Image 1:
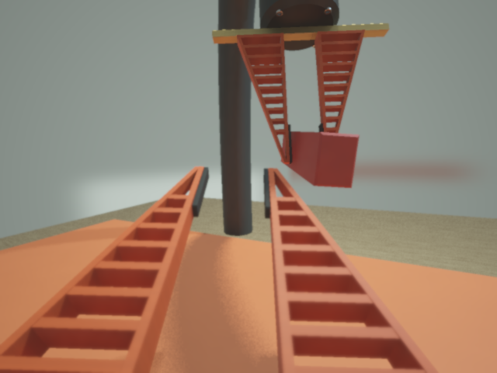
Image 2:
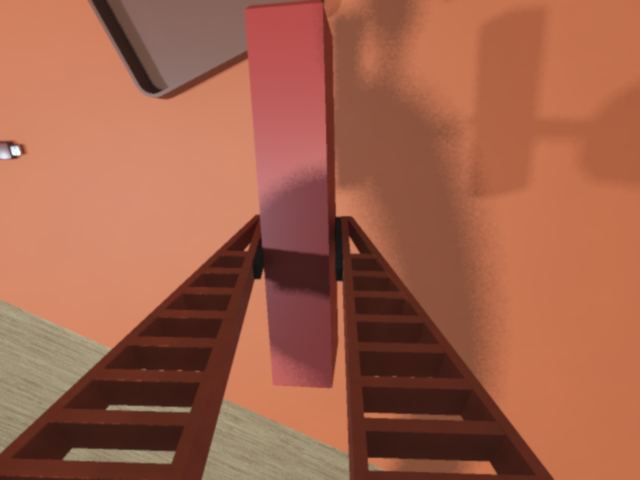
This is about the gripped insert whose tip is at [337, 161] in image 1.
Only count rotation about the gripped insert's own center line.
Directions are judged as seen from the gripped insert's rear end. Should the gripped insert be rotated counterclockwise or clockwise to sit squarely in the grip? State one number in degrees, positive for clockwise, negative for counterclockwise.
+6
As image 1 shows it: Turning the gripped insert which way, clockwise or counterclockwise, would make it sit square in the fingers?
counterclockwise
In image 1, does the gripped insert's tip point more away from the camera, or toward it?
toward
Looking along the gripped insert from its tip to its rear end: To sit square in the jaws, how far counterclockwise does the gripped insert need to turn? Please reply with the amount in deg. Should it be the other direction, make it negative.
+6
